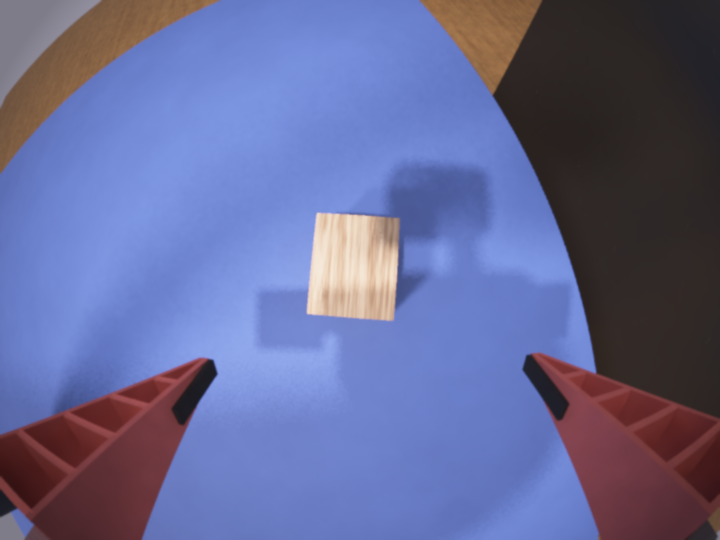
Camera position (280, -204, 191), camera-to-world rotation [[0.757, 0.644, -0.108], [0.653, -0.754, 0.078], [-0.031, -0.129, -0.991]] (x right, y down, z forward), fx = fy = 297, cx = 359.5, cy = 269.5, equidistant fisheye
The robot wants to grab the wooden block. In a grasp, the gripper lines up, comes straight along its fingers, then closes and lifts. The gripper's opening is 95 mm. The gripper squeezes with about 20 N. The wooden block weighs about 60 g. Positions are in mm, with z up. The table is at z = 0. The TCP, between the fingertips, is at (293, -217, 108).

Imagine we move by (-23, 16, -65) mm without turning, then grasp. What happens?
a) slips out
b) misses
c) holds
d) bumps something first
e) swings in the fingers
c

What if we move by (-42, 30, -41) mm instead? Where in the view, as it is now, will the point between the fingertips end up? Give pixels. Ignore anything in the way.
(342, 235)

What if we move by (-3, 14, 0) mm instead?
(394, 329)

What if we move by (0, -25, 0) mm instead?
(313, 432)

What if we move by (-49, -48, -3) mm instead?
(171, 368)
